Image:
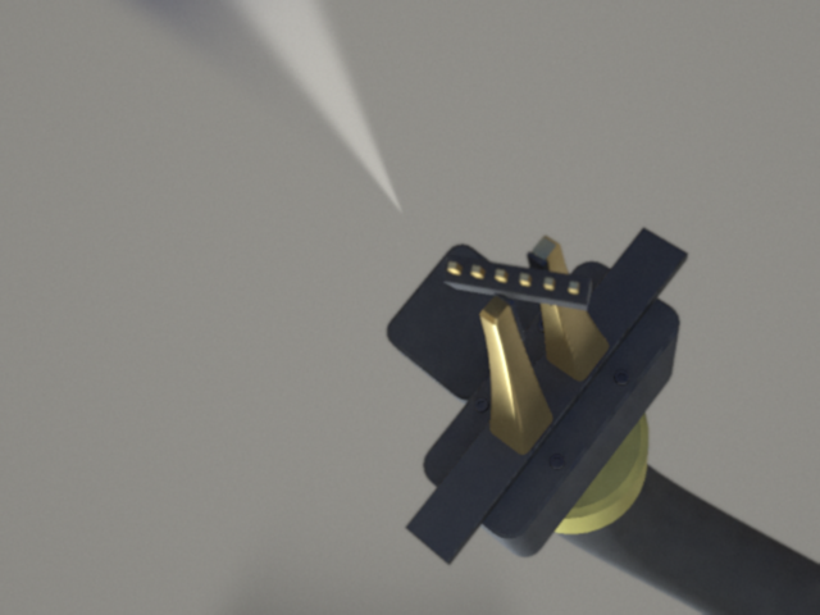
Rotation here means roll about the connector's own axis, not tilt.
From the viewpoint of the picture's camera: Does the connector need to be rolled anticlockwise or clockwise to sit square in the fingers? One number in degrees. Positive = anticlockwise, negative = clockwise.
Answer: -27

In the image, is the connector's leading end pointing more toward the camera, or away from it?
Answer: Toward

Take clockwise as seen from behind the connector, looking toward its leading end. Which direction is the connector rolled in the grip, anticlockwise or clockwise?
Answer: Clockwise
